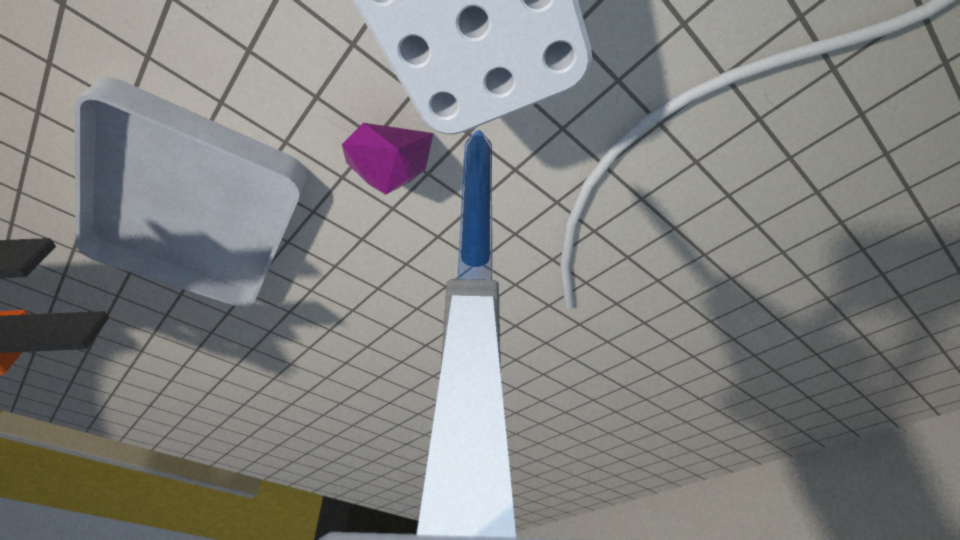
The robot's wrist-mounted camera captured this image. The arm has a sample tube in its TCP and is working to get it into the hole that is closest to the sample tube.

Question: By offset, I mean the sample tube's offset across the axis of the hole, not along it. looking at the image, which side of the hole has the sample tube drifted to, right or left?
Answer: left

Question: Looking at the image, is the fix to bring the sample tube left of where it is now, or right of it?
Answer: The fix is to bring it right.

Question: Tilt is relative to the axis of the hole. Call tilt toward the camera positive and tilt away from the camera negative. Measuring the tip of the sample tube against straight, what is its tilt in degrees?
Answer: +2.3°

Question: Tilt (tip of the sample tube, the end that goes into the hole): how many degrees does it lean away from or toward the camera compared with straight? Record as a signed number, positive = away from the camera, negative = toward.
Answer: -2.3°
